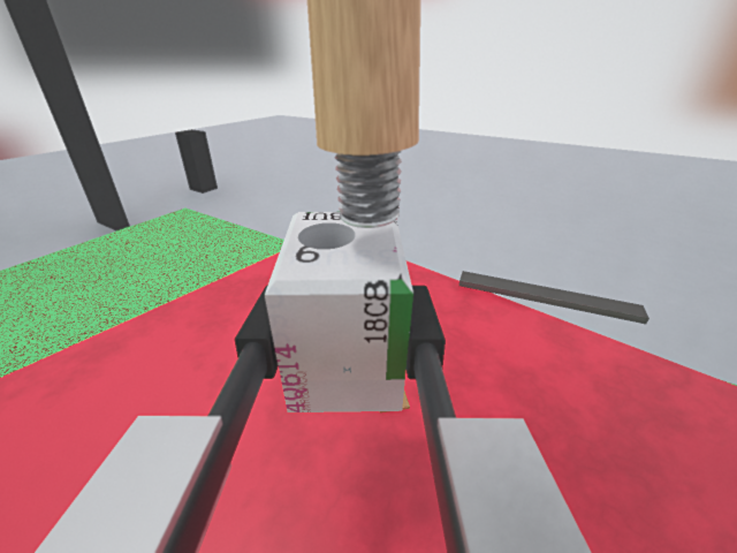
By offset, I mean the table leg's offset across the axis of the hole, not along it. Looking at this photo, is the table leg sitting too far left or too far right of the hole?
It's sitting too far right.
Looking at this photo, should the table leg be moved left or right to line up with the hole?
It should be moved left.
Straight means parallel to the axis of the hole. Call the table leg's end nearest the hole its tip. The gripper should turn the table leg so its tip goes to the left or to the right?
So the tip goes to the left.
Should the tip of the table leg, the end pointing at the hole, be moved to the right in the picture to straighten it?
No
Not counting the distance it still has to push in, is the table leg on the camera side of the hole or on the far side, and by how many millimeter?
On the camera side, 6.7 mm.
